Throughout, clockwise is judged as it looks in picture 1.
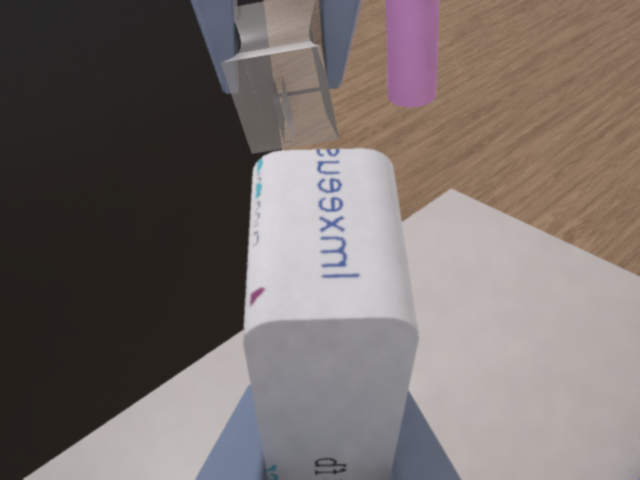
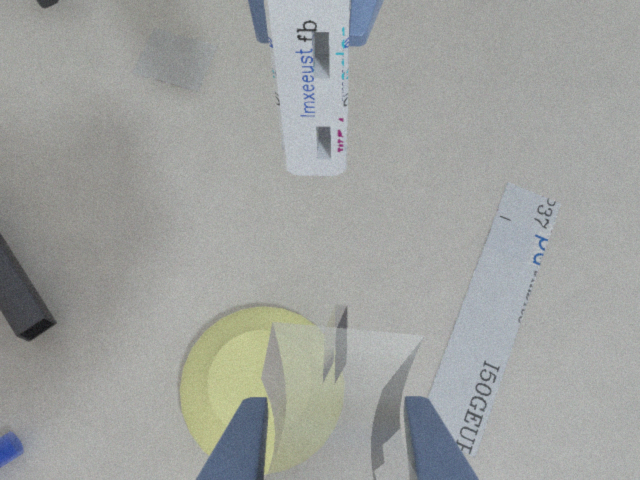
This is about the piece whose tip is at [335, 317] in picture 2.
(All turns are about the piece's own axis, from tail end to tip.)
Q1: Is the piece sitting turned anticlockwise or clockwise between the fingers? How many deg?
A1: Anticlockwise, 10°
